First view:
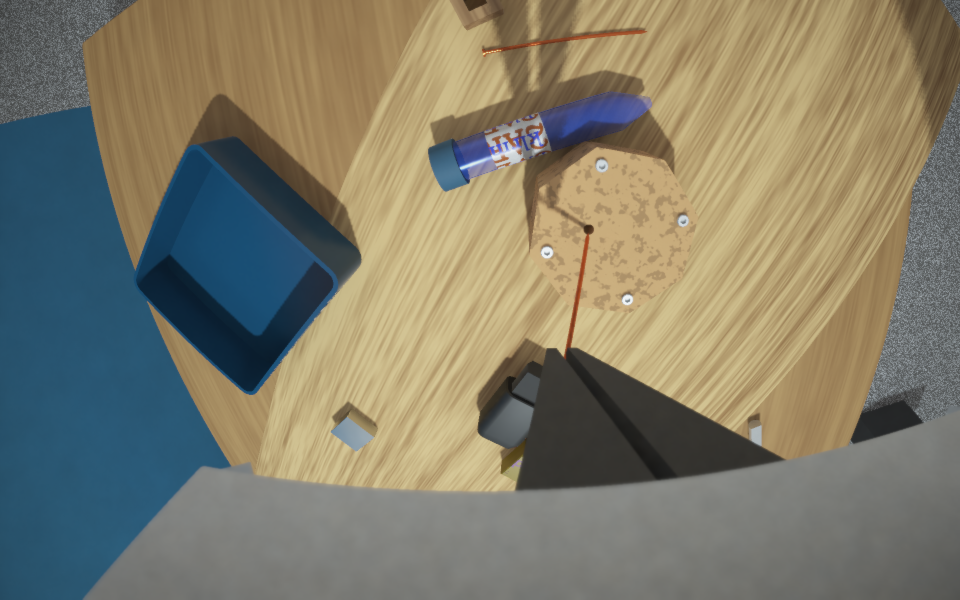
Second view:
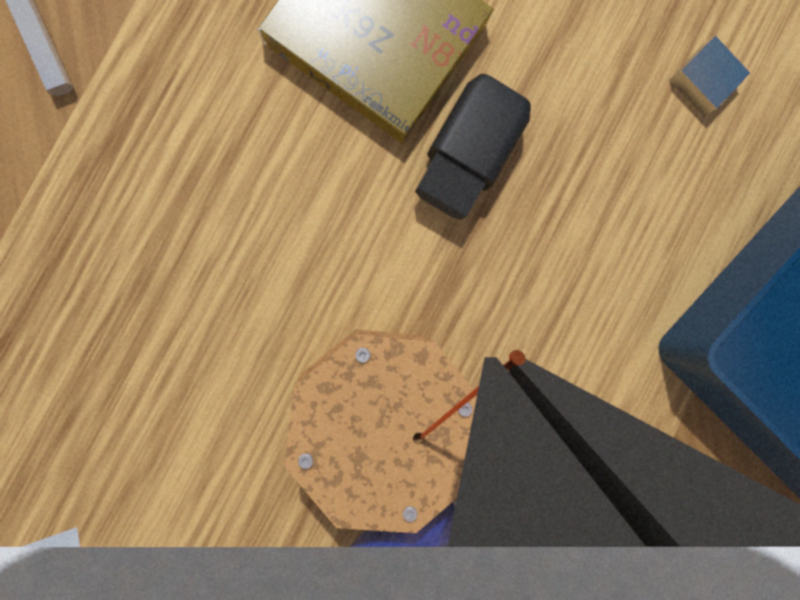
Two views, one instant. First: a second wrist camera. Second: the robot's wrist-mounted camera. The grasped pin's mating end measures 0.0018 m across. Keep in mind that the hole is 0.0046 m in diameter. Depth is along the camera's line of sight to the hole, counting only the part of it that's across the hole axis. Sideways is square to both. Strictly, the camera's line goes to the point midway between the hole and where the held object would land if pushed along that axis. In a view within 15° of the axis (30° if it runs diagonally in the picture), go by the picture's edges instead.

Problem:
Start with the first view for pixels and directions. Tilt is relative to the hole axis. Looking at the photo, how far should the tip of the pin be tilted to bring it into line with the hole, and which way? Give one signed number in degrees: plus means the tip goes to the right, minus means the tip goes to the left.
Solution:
-24°

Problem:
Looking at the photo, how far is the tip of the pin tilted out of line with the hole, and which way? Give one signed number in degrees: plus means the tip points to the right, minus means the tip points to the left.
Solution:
24°

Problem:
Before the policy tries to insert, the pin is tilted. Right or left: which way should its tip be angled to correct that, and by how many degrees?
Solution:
Left, 24 degrees

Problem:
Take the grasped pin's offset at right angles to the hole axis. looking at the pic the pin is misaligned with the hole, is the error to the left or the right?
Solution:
to the left

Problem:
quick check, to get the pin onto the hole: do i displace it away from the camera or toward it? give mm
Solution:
toward the camera, 0.7 mm

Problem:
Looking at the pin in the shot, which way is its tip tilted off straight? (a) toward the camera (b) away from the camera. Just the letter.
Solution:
a

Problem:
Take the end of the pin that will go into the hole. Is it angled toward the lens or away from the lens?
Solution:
Toward the lens

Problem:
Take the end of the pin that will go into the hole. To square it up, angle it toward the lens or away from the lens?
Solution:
Away from the lens
